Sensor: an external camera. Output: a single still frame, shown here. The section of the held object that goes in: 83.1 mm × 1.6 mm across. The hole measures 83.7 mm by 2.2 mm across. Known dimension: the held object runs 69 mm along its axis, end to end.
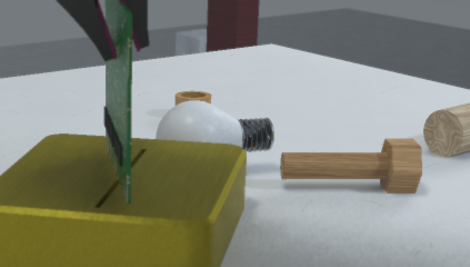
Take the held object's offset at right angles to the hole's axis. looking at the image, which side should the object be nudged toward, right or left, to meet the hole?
right
